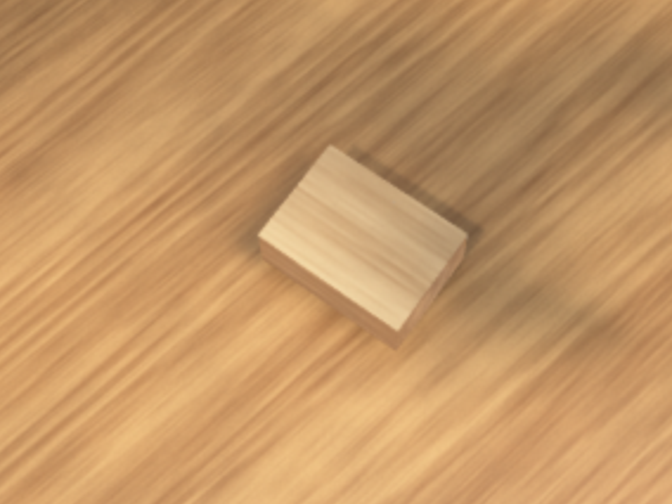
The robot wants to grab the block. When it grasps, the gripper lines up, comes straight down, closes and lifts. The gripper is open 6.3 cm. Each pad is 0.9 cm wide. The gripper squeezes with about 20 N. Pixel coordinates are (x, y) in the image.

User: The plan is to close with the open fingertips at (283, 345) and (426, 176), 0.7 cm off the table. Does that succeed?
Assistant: Yes
